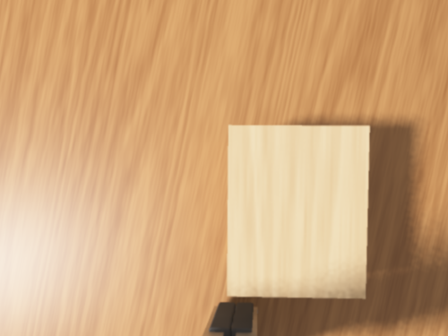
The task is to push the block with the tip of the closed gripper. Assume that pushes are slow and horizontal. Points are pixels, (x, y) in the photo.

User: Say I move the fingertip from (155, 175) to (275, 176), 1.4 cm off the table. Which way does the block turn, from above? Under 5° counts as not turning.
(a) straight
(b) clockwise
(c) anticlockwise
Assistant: b

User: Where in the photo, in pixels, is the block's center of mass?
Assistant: (292, 209)

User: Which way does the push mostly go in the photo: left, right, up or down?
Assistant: right
